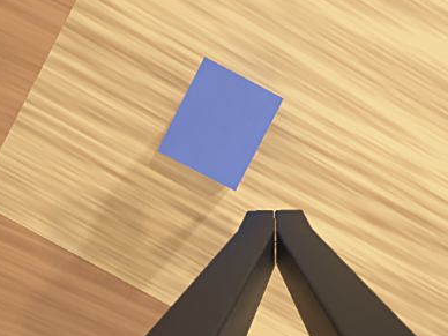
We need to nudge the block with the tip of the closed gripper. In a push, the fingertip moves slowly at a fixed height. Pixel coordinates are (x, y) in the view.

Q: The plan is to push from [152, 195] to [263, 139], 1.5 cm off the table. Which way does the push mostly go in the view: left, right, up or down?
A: right

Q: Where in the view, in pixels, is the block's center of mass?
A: [226, 123]

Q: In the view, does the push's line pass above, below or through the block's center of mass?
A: Below it

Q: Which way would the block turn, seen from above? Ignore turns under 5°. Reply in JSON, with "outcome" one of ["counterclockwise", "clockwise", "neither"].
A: {"outcome": "counterclockwise"}
